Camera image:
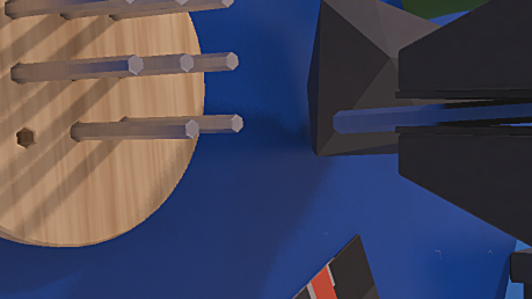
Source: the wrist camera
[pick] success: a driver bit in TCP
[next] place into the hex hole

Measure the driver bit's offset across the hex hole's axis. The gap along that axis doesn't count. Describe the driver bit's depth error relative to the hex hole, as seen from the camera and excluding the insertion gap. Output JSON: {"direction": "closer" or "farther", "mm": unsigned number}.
{"direction": "farther", "mm": 4.5}
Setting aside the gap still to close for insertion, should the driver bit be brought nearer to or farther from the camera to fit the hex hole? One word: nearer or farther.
nearer
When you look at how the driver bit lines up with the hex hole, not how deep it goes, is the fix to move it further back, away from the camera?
No
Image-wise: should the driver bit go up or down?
Down
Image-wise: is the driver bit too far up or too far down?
Too far up
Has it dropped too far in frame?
No
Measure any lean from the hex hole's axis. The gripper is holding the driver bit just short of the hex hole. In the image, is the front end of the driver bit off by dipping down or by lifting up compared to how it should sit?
down
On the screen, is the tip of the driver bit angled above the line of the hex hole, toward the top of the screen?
No
